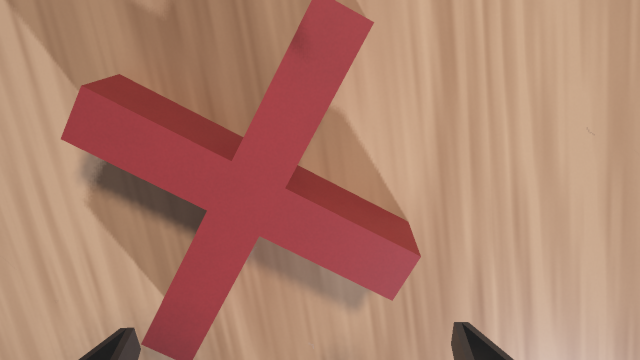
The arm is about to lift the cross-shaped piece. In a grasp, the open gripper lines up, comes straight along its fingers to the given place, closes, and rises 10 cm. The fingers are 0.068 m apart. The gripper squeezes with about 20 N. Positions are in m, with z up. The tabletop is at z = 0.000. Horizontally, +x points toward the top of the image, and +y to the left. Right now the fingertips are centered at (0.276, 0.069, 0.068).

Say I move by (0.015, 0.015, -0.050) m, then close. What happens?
It's held firmly, and lifts cleanly.

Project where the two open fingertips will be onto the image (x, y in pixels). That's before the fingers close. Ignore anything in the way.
(140, 195) and (369, 190)

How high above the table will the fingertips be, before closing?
0.019 m

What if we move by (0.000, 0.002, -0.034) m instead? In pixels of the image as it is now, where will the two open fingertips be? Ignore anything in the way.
(172, 266) and (417, 261)

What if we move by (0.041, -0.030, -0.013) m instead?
(276, 140) and (596, 131)

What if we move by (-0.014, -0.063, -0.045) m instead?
(401, 295) and (629, 290)

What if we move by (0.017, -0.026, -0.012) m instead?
(259, 243) and (561, 237)

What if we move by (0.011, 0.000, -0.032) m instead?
(174, 232) and (429, 226)

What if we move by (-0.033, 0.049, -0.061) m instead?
(68, 315) and (263, 311)
